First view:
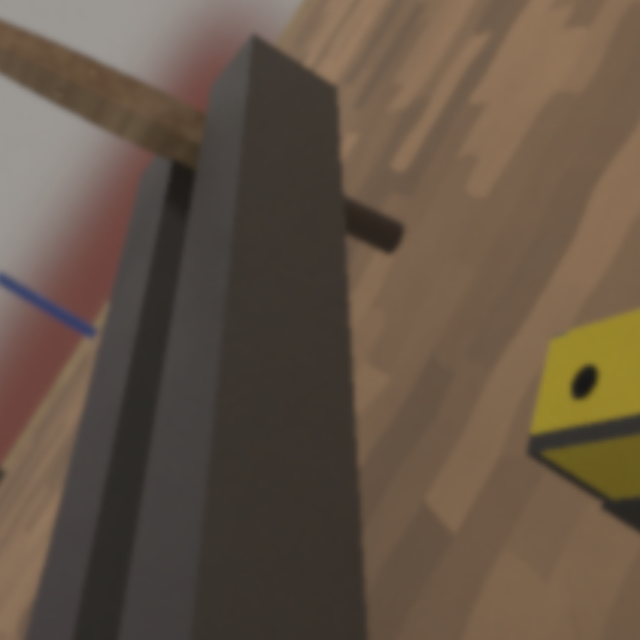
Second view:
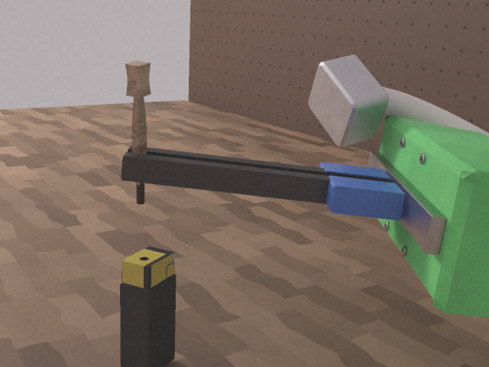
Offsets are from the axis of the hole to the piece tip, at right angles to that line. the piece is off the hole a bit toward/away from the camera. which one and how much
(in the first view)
away, 1 mm
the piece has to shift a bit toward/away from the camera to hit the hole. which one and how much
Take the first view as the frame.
toward, 1 mm
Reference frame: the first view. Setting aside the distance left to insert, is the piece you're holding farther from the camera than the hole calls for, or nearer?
Farther
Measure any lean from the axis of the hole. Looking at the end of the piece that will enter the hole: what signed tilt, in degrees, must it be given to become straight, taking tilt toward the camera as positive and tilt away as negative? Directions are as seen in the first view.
-4.1°
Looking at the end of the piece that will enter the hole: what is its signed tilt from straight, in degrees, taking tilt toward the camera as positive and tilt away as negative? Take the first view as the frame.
4.1°
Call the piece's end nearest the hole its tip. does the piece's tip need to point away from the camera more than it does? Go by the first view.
yes
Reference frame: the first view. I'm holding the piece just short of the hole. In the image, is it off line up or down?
up
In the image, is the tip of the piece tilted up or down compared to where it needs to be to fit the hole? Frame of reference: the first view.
up
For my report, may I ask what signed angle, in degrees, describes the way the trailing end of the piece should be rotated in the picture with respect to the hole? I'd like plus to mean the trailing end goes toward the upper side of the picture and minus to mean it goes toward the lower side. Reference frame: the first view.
+7.2°
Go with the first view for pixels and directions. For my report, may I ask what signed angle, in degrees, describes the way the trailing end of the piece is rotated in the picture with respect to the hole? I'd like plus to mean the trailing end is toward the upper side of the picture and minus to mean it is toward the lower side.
-7.2°
